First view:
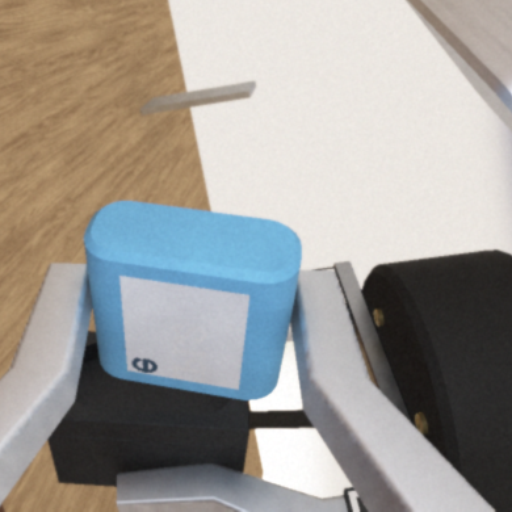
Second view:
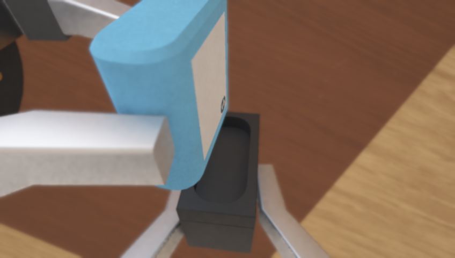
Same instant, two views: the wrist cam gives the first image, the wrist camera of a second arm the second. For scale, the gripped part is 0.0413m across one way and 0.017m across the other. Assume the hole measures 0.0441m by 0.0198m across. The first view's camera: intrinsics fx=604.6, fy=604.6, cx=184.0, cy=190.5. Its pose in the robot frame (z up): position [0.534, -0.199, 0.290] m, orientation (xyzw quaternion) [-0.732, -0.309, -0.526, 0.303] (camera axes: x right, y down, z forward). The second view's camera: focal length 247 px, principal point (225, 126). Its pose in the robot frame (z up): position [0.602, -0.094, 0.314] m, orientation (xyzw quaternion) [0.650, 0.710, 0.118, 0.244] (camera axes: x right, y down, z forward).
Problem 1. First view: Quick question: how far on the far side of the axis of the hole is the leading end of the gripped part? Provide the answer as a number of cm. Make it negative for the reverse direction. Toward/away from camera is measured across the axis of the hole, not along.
-1.00
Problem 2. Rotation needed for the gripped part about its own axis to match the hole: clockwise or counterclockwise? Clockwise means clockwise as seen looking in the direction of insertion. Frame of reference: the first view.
counterclockwise
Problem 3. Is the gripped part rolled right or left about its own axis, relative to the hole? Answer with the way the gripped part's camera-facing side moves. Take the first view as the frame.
left
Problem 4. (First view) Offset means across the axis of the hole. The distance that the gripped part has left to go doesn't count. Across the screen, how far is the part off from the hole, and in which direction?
9.5 mm to the right
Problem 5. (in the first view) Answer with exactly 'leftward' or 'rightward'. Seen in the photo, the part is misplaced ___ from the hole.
rightward
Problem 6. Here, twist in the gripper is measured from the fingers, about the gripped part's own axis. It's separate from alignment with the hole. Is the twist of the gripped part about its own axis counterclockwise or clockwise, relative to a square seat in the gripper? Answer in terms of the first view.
clockwise
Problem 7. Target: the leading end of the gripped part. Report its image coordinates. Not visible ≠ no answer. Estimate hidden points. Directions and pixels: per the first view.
(189, 360)
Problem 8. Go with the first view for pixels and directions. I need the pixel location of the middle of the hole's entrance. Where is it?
(150, 375)
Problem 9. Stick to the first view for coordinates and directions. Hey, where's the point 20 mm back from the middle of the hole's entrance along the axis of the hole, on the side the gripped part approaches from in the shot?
(148, 328)
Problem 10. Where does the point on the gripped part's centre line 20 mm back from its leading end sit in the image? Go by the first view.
(190, 303)
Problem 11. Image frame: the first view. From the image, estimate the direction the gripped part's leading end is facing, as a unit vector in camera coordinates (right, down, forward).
[-0.01, 0.77, 0.63]
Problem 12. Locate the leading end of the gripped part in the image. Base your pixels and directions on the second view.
(191, 135)
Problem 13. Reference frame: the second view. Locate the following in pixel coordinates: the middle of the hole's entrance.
(224, 153)
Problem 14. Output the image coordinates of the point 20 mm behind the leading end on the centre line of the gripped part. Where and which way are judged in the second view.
(183, 84)
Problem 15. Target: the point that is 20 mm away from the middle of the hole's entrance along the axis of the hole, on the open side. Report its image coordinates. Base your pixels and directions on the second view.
(223, 117)
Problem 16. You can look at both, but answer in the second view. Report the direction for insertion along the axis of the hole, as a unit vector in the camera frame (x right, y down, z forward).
[0.02, 0.70, 0.71]
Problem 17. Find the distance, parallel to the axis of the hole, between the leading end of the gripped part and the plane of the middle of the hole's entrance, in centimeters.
2.06 cm
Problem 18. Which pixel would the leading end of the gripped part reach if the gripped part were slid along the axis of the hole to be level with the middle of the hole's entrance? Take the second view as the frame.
(197, 172)
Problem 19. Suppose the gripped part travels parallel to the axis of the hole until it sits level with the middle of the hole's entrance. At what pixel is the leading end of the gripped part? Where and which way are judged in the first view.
(188, 409)
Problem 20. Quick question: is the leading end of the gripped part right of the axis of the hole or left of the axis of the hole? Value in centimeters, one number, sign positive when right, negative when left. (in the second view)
-1.12
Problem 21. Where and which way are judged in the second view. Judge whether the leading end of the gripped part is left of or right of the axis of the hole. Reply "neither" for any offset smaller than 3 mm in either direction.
left
